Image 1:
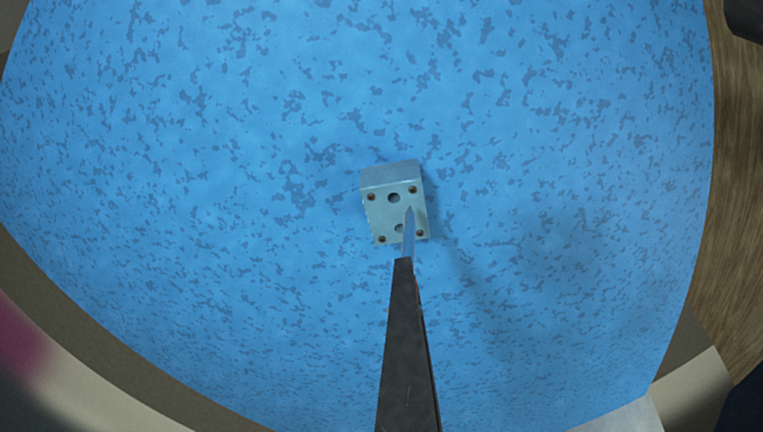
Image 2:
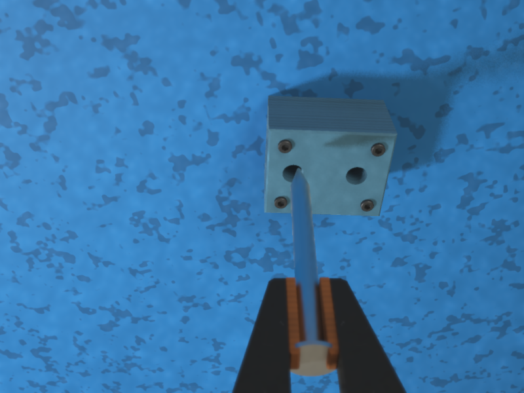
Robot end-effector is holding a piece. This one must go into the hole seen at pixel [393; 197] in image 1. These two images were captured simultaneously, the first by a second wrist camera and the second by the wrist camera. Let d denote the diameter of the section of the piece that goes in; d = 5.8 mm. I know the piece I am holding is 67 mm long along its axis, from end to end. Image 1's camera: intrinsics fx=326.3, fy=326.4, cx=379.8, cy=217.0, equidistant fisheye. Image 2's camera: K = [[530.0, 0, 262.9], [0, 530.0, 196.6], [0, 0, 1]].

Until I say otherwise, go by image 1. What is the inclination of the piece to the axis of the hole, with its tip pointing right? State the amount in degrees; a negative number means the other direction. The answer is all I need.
5.7

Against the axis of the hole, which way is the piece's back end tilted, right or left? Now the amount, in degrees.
Left, 5.7°

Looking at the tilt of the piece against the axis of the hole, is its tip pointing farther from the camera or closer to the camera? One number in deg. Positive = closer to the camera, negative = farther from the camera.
0.5
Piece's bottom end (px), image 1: (410, 206)
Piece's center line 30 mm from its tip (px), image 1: (408, 245)
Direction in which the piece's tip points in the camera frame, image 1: [0.10, -0.60, 0.79]
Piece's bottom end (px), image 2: (298, 169)
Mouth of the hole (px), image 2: (293, 173)
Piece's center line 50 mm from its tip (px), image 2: (308, 298)
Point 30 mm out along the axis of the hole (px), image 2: (297, 231)
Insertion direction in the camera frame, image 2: [0.00, -0.59, 0.81]
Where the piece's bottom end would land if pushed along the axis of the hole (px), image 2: (297, 153)
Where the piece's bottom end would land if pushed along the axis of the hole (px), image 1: (408, 196)

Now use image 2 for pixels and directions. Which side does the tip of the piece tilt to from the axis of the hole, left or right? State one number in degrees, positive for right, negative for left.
0.9

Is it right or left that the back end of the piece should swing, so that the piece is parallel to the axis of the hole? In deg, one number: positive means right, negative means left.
0.9

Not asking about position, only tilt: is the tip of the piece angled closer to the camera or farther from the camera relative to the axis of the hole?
Closer

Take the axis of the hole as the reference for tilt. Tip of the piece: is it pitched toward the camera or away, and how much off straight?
Toward, 5.6°
